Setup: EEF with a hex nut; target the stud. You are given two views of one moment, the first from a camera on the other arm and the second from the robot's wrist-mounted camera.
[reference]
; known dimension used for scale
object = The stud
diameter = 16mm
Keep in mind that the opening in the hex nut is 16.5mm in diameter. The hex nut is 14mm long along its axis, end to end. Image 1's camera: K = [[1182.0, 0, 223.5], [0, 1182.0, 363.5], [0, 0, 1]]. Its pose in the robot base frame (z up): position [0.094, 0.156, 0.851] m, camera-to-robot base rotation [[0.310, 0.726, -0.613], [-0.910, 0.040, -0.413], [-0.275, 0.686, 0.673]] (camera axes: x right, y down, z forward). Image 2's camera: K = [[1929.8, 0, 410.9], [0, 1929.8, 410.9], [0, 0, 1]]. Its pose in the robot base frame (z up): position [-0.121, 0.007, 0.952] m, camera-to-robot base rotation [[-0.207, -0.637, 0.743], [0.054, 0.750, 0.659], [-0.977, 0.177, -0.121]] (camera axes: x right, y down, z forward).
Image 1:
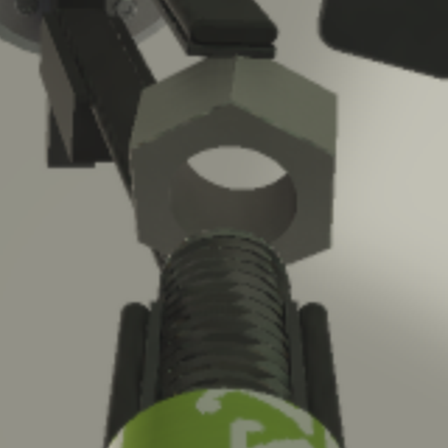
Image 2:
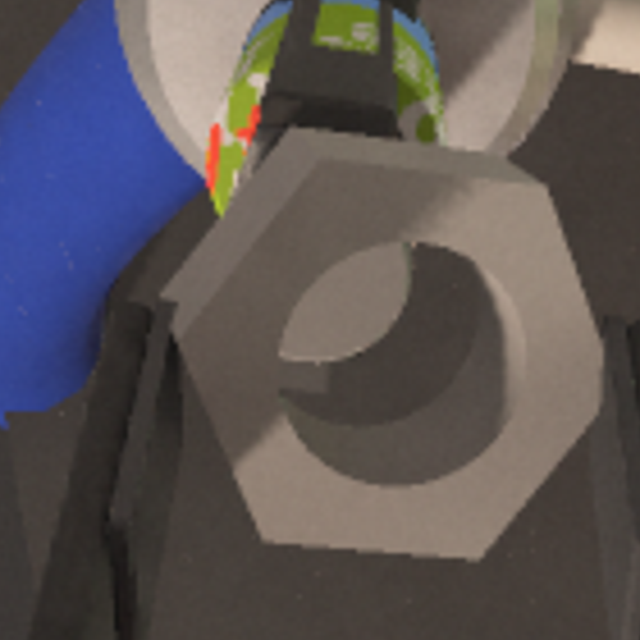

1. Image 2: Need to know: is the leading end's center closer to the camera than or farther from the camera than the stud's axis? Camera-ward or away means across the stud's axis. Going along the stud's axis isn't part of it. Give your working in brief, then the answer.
Image 2: leading end at (366, 316), stud at (313, 271)
Image 1: leading end at (232, 201), stud at (224, 283)
Let g be the gap along the axis, d the offset away from image 2's camera, and s the offset to the right in image 2
s ≈ 4.2 mm
In image 2 it looks 2.7 mm out along the axis: 0.27 g + 0.96 d - 0.05 s = 2.7
In image 1 it looks 10.4 mm out along the axis: 0.51 g + 0.05 d + 0.86 s = 10.4
Solving: g = 13.4 mm, d = -0.7 mm
=> closer
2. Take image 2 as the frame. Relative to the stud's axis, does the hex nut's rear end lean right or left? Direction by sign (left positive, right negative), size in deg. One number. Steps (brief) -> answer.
Leading end at (366, 316)
10 mm back along its center line: (392, 352)
If it were straight, that would be at (364, 360)
The difference has a component of 27.6 px right
At about 14.98 px/mm, that's 27.6 / 14.98 = 1.8 mm
Its rear end leans asin(1.8 / 10) = 10° that way, so its leading end points left
=> -10
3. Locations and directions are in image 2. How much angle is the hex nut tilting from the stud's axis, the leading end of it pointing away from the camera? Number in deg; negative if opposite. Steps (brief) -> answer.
Leading end at (366, 316)
10 mm back along its center line: (392, 352)
If it were straight, that would be at (364, 360)
The difference has a component of 9.8 px closer to the camera
At about 14.24 px/mm, that's 9.8 / 14.24 = 0.7 mm
Its rear end leans asin(0.7 / 10) = 4° that way, so its leading end points farther from the camera
=> 4
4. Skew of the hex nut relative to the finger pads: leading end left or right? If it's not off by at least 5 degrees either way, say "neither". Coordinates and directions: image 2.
left
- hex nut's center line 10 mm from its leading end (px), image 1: (238, 155)
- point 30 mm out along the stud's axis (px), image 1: (224, 173)
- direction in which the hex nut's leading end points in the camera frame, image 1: [-0.08, 0.71, -0.70]
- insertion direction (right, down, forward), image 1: [0.00, 0.57, -0.82]
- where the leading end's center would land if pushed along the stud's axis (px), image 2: (367, 265)
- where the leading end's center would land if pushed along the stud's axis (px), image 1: (233, 253)
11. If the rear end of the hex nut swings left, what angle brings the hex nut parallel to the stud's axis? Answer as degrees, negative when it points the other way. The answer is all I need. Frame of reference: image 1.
5
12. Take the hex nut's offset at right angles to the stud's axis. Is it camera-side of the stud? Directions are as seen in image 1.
Yes.
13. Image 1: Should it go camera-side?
No.
